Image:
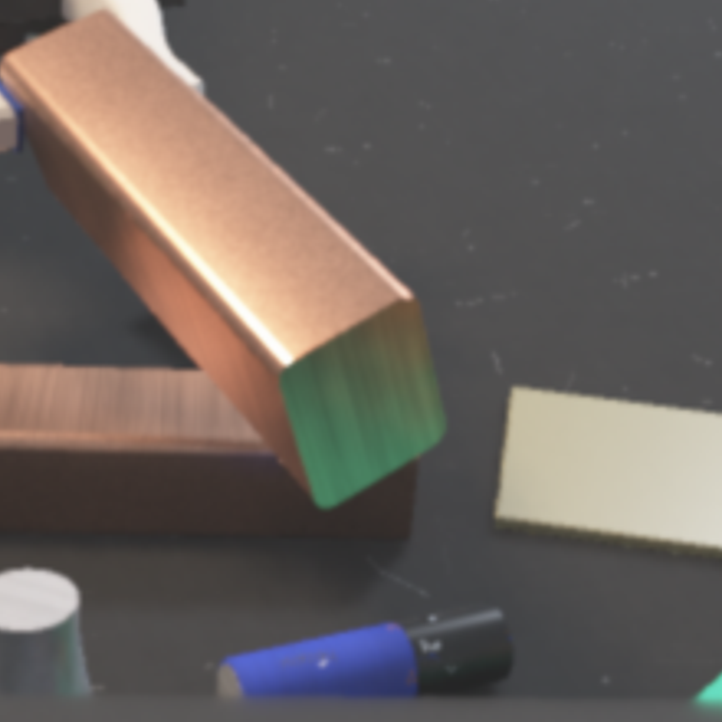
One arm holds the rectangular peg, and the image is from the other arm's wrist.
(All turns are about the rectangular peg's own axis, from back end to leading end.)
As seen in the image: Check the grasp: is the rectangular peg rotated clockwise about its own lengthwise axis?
No
